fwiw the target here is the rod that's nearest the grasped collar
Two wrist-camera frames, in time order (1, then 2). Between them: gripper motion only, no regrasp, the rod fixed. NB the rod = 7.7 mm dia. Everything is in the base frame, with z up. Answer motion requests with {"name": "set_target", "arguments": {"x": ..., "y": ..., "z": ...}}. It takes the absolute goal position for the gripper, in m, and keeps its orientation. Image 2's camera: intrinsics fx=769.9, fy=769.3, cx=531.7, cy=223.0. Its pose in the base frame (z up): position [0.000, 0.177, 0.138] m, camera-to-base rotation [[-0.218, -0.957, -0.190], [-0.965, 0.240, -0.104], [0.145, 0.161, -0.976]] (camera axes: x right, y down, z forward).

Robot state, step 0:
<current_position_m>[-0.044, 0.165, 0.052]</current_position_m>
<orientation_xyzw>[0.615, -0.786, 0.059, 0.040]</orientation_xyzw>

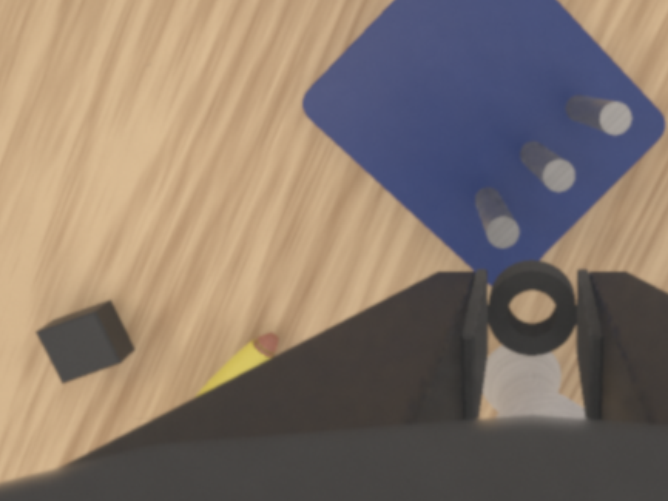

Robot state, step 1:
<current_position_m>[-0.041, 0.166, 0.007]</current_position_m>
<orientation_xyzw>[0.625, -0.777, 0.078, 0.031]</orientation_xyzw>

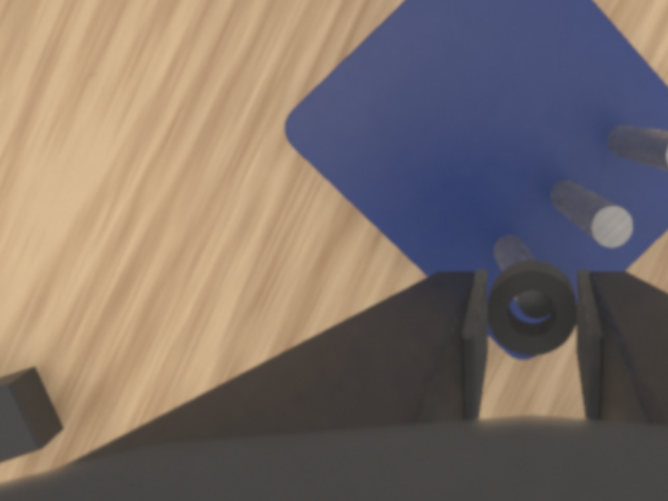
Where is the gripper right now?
[-0.041, 0.166, 0.007]

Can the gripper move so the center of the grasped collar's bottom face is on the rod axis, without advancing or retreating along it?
{"name": "set_target", "arguments": {"x": -0.041, "y": 0.165, "z": 0.007}}
